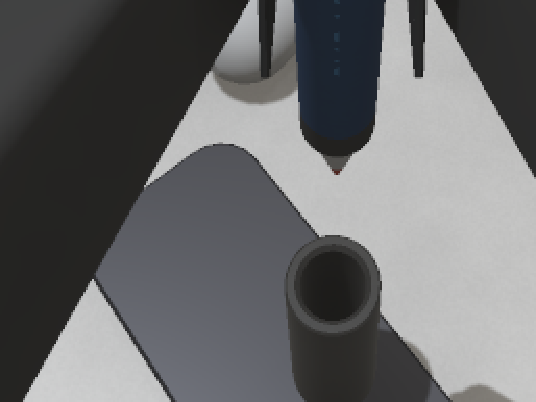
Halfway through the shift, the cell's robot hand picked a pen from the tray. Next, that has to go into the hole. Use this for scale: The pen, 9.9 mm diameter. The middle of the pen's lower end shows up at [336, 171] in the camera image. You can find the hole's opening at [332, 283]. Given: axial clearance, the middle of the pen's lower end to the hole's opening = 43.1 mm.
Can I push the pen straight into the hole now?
No. Tilt the pen's tail end 6° farther from the camera, pivoting on its lower end. Move the pen 0.8 mm left. Then guide it straight in.
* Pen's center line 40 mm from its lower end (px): [338, 51]
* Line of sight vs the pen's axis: 19°
